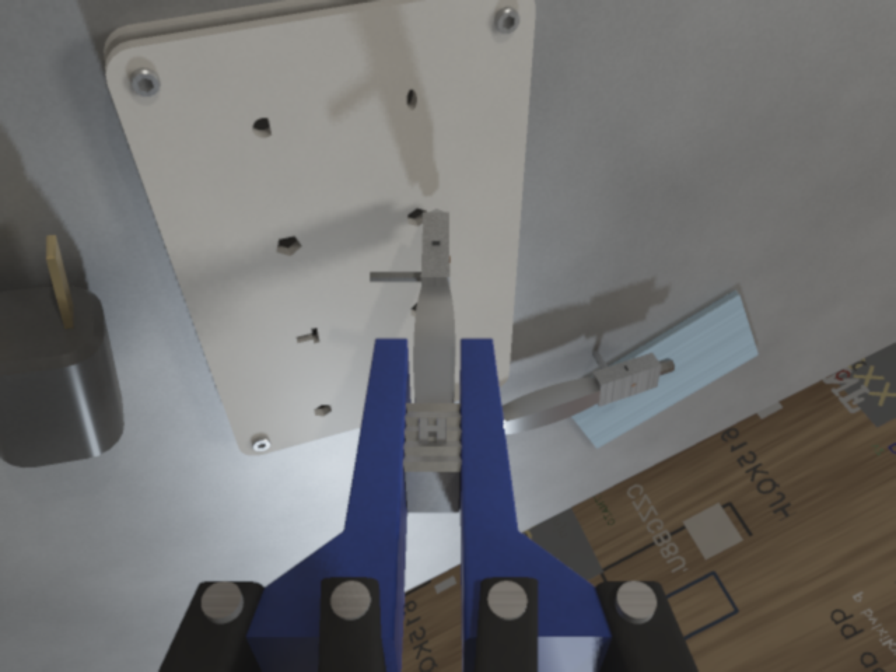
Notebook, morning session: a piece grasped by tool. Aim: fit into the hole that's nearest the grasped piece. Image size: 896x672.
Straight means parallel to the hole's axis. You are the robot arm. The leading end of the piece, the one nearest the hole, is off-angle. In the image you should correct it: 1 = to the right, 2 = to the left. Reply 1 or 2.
2
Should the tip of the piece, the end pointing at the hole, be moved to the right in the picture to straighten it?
No
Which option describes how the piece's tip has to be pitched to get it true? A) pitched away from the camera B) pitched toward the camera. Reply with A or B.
B
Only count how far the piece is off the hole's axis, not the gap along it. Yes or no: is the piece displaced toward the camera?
Yes
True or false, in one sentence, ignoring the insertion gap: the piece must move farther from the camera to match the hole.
True, it must move farther from the camera.
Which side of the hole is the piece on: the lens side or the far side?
the lens side
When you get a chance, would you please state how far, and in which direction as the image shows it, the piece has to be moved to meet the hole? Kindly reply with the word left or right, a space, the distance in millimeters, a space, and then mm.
left 3.6 mm
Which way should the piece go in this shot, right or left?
It should go left.
